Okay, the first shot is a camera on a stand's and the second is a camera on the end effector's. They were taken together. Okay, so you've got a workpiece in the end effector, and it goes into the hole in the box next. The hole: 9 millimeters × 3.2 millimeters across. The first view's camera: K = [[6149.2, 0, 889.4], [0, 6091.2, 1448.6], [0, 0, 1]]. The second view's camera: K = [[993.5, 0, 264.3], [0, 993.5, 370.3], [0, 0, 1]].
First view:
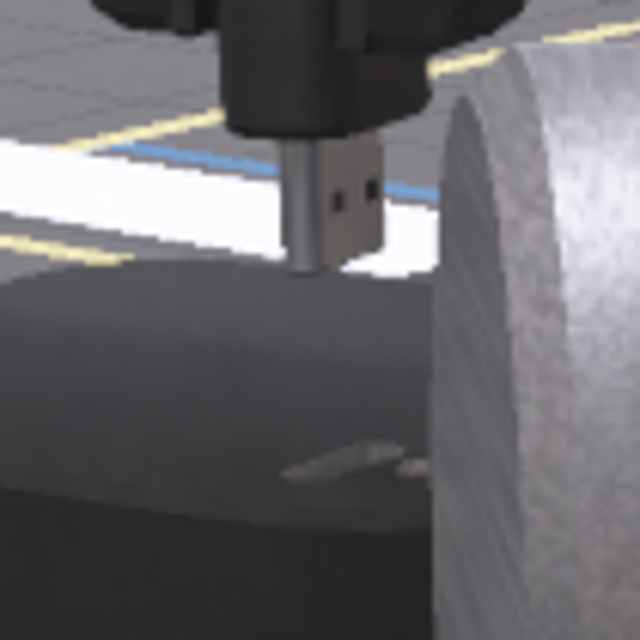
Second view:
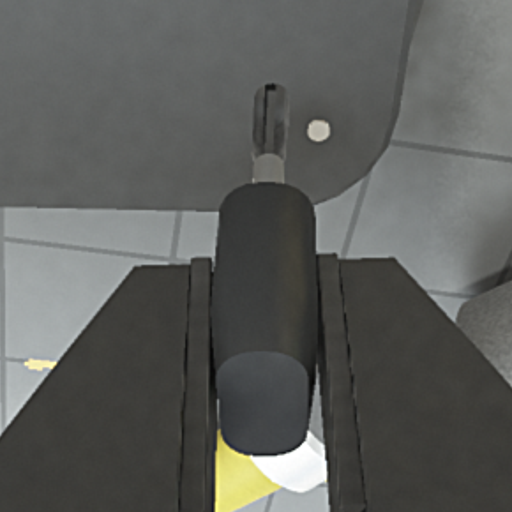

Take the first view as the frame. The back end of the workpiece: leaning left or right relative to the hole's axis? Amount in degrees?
2 degrees left
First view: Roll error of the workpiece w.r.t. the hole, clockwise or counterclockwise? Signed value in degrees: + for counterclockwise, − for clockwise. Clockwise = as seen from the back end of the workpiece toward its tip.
4
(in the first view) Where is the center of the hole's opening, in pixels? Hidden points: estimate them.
[344, 461]
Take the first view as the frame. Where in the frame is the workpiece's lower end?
[335, 260]
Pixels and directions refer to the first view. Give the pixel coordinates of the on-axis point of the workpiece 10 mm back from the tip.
[325, 59]
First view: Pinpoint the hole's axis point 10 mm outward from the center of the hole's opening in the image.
[341, 266]
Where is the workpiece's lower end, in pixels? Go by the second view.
[269, 194]
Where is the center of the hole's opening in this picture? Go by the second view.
[270, 127]
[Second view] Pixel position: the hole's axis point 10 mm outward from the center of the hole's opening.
[273, 192]
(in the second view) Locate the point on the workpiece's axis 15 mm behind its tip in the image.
[266, 314]
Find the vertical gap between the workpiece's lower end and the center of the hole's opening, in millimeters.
10.2
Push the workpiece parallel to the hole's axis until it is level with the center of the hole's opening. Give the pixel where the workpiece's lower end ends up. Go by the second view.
[266, 127]
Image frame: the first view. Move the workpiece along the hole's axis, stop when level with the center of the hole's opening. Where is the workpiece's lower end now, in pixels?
[339, 461]
